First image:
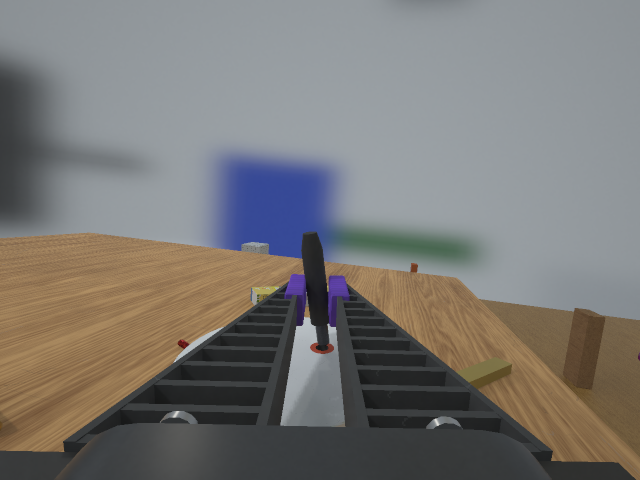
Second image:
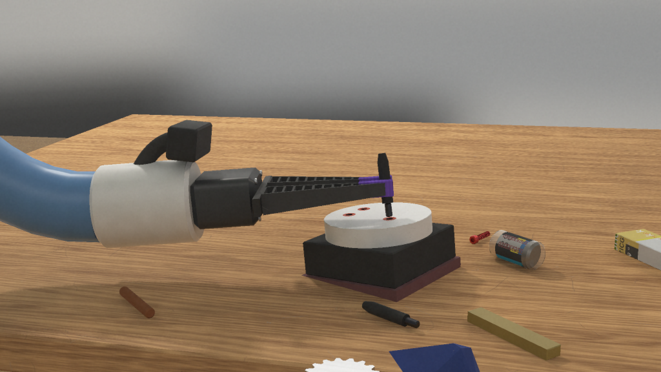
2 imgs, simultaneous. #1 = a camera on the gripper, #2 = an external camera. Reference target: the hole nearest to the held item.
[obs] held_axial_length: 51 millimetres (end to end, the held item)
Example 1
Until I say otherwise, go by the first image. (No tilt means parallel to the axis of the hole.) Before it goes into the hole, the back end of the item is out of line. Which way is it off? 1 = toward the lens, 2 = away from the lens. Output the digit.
1
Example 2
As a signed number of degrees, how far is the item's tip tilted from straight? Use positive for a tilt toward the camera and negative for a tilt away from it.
-2.4°
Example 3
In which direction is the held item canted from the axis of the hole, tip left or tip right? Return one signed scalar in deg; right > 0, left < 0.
8.5
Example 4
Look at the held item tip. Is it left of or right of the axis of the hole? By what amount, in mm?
1 mm right
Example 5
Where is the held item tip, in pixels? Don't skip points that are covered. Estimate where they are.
[323, 343]
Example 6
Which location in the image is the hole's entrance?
[322, 347]
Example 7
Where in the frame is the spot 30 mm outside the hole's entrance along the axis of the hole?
[324, 283]
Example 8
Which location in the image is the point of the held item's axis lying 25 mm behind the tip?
[317, 291]
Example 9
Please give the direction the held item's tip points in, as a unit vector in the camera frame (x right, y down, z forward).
[0.11, 0.97, 0.23]
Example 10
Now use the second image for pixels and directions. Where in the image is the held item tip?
[389, 216]
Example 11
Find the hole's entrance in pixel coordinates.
[389, 218]
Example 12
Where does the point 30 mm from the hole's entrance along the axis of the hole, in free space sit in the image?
[386, 182]
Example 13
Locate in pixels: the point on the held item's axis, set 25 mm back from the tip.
[385, 185]
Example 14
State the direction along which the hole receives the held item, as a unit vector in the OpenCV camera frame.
[0.09, 0.98, 0.20]
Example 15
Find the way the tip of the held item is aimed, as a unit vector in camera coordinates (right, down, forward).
[0.12, 0.99, 0.05]
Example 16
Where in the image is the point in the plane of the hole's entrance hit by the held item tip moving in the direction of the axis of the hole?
[389, 218]
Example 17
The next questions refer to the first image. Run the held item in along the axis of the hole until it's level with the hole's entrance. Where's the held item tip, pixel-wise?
[323, 347]
